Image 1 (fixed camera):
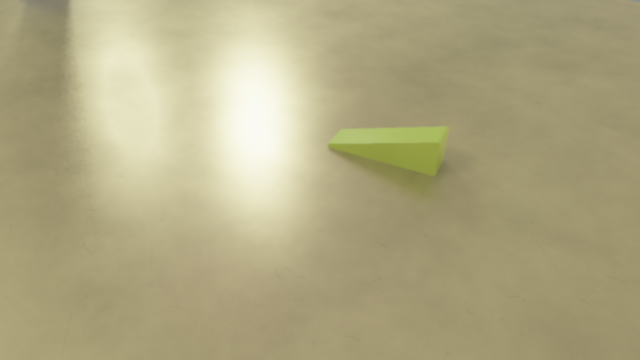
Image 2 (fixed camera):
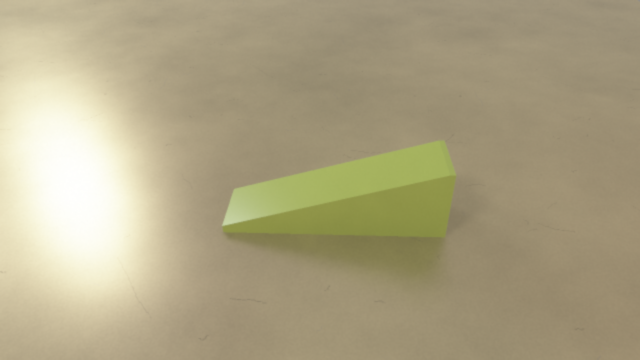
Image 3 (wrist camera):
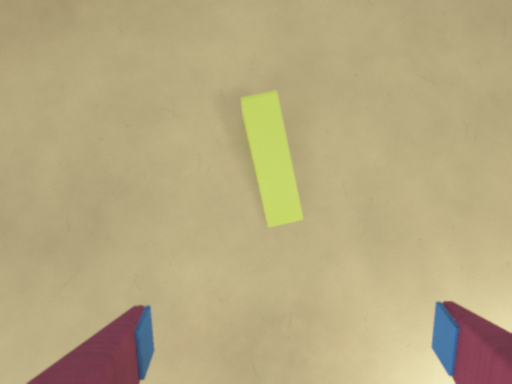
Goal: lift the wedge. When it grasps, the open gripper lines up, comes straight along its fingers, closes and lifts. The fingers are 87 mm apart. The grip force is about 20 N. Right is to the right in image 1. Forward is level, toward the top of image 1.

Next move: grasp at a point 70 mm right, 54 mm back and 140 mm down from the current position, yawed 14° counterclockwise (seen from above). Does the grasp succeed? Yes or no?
Yes
